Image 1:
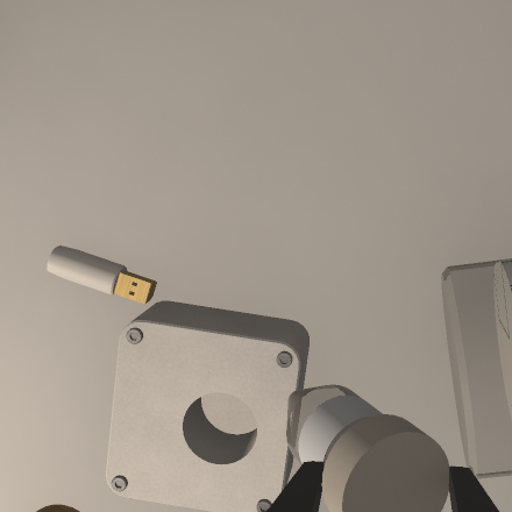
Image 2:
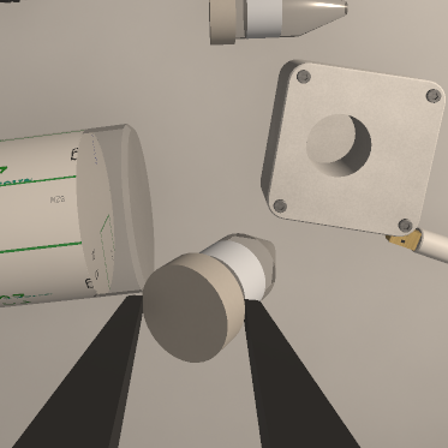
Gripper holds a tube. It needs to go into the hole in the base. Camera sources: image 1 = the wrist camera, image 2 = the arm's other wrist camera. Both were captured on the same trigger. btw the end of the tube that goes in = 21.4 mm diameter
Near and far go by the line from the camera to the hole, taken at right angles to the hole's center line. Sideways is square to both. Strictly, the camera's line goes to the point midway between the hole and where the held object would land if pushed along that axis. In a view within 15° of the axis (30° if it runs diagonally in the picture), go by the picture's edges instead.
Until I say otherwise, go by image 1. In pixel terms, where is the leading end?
(297, 399)
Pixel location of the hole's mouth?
(219, 428)
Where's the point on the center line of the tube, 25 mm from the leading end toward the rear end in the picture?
(336, 435)
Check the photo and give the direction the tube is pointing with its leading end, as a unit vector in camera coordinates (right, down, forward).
[-0.45, -0.14, 0.88]
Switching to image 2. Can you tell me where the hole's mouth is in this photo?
(338, 145)
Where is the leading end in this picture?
(267, 248)
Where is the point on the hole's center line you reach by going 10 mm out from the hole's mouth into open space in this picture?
(345, 151)
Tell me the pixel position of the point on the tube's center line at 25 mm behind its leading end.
(234, 273)
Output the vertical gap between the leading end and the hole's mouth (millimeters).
41
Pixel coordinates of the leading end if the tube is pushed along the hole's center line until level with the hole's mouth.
(256, 210)
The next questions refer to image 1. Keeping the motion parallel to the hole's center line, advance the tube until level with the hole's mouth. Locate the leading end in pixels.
(313, 353)
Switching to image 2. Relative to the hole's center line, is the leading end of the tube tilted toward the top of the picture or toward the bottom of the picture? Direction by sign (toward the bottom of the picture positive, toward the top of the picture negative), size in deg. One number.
0.8
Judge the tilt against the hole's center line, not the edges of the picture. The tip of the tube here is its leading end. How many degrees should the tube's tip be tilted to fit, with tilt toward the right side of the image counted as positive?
-29.5°
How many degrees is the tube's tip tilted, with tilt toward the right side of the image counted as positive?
29.5°
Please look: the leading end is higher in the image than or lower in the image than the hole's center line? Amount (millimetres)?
27 mm lower
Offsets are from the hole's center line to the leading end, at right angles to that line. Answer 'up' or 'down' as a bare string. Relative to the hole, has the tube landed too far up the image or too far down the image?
down
